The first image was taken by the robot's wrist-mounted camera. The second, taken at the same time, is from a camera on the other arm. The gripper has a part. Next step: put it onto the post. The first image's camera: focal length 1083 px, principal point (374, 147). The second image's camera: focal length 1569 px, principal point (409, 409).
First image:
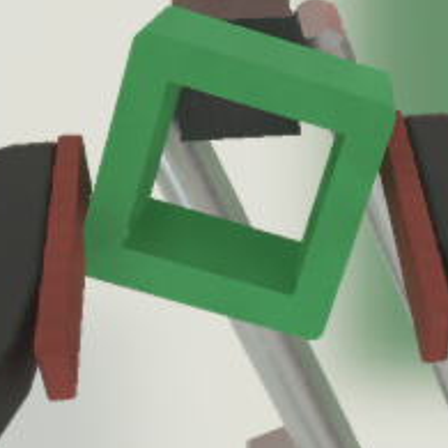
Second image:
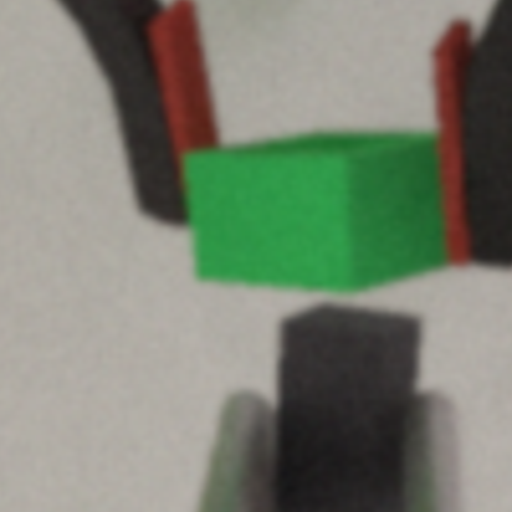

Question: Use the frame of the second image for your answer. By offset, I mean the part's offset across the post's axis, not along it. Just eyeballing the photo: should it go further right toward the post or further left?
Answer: It should go further right.
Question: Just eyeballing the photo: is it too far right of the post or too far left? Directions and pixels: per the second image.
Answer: It's too far left.
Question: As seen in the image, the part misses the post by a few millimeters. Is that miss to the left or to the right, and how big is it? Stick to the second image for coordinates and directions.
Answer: To the left, 1.7 mm
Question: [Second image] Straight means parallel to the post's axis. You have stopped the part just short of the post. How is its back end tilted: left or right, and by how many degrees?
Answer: Left, 8°
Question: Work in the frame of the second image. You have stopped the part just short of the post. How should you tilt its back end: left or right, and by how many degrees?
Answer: Right, 8°
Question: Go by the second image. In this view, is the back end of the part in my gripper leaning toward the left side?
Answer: Yes
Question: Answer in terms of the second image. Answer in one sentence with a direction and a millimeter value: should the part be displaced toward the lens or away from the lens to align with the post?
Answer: It should be displaced 5.9 mm away from the lens.
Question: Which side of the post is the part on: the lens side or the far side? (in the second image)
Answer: the lens side
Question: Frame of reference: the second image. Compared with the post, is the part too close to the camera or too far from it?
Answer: Too close
